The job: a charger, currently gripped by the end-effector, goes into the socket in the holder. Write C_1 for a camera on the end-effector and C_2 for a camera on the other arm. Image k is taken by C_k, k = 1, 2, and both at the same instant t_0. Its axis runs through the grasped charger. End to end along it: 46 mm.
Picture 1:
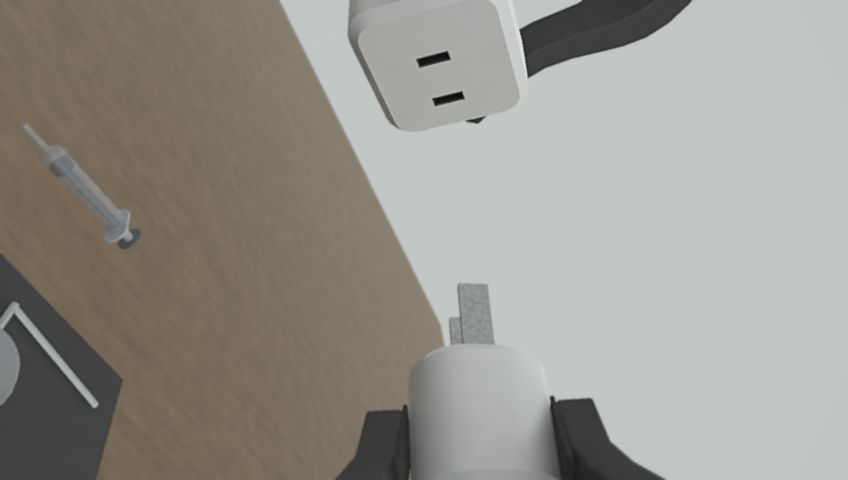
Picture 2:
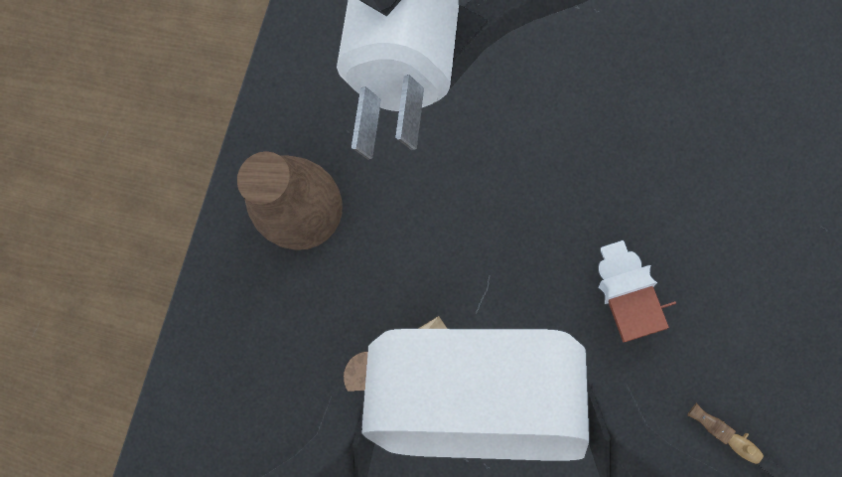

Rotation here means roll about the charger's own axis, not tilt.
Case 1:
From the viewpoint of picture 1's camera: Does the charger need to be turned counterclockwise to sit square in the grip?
yes
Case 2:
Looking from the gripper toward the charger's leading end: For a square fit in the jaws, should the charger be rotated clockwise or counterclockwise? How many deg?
counterclockwise, 12°
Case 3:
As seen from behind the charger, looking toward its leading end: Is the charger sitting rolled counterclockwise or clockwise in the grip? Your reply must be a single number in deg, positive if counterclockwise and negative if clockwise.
-12
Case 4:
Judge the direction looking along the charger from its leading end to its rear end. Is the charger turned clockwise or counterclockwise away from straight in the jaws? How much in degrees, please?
counterclockwise, 12°
